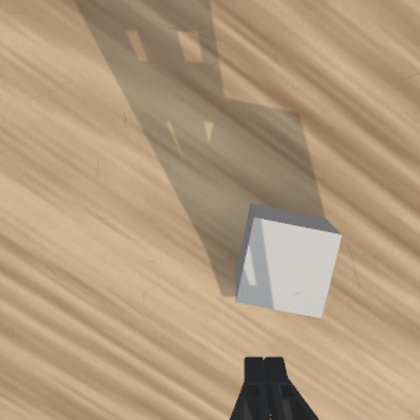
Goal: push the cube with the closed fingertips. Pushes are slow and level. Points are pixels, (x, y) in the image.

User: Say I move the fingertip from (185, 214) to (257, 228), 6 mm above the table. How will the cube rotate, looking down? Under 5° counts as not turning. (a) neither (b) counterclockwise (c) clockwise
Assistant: c
